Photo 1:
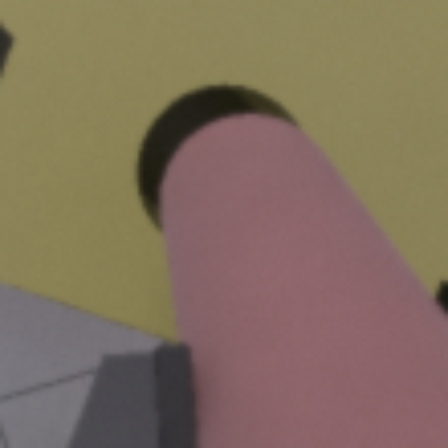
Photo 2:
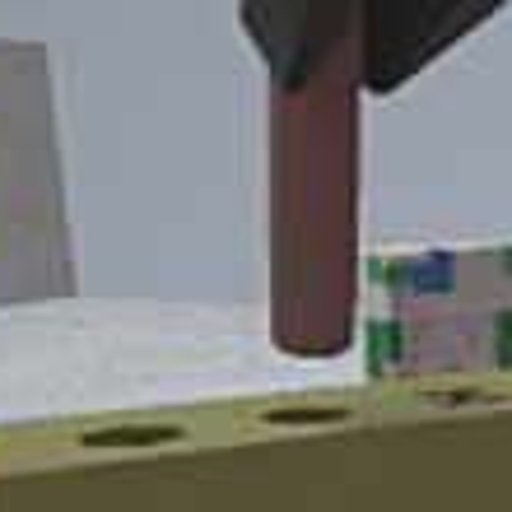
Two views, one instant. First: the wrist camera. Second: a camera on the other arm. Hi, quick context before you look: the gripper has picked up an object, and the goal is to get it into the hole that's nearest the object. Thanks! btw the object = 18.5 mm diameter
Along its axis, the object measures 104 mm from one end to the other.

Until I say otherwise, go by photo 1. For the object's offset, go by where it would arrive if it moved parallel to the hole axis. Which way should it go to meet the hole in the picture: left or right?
Left

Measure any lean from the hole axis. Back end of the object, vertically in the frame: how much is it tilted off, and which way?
8°, down

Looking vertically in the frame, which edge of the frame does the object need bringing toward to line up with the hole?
The top edge

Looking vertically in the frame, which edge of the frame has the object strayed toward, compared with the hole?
The bottom edge
